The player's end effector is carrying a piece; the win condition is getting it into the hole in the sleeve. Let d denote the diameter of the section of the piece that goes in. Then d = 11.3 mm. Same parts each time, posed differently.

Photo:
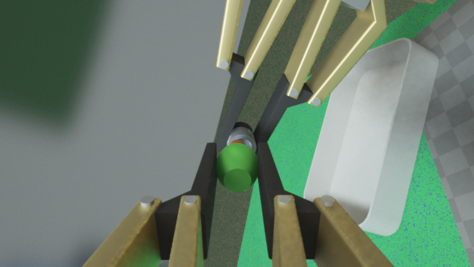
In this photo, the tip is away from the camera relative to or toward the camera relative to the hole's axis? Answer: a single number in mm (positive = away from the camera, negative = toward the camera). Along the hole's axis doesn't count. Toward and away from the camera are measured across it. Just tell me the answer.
-3
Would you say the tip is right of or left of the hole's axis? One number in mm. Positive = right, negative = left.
-3
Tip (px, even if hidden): (237, 146)
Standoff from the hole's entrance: 3 mm

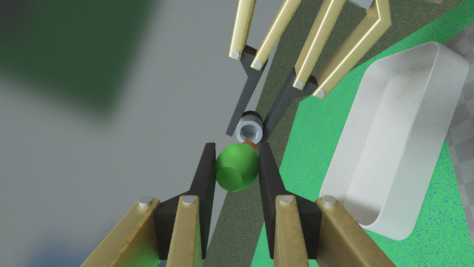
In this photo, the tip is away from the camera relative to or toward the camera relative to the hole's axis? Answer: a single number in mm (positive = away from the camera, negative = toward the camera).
1
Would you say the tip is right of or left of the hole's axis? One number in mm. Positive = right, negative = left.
2
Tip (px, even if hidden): (249, 147)
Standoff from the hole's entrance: 21 mm
